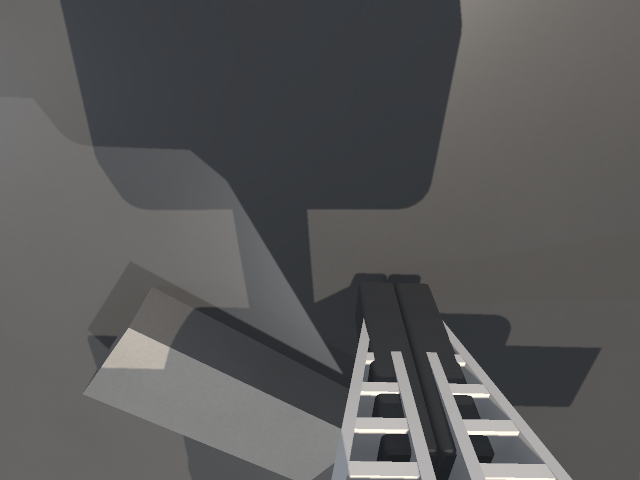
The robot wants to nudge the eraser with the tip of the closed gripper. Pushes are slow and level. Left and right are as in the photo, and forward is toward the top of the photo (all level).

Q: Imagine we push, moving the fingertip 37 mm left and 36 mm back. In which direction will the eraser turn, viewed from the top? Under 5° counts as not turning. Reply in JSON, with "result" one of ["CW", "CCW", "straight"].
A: {"result": "CW"}

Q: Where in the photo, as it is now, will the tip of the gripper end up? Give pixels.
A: (232, 413)

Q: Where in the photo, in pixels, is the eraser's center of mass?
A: (235, 394)

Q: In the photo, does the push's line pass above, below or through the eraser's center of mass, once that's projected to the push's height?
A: Below it

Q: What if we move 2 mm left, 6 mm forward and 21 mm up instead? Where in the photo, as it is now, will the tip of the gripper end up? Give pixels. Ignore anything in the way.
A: (401, 354)

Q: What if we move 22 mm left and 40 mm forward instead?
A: (277, 108)

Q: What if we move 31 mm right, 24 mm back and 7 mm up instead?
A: (524, 403)

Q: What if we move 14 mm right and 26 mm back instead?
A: (439, 384)
